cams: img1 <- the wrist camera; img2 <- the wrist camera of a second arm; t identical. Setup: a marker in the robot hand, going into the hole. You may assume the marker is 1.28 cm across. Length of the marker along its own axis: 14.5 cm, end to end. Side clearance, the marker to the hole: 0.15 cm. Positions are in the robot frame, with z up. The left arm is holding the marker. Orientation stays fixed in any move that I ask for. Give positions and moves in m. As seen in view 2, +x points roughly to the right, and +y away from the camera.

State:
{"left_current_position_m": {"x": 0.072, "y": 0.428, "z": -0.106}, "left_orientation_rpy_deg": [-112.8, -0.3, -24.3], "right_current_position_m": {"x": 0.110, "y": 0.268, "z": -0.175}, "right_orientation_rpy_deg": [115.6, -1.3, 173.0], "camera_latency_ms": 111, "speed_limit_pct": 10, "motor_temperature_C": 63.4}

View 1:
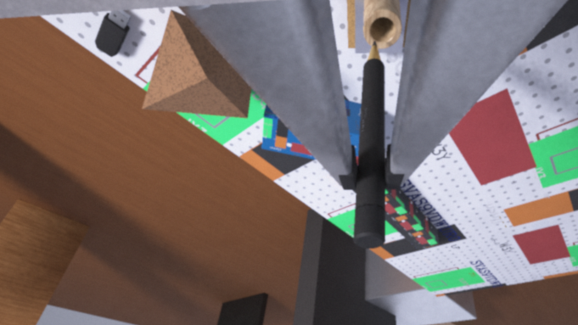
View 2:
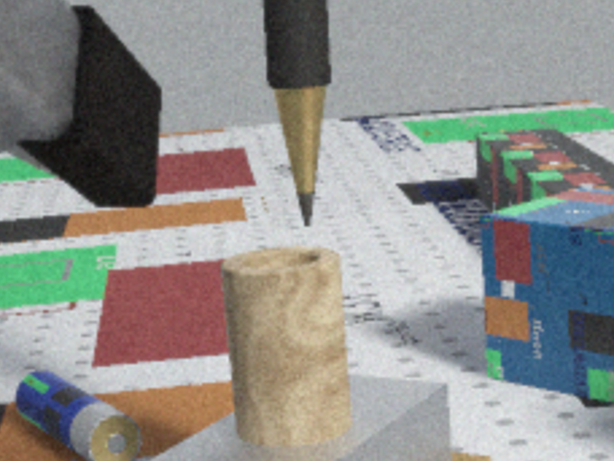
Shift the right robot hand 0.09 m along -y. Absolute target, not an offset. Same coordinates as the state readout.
{"x": 0.110, "y": 0.178, "z": -0.175}
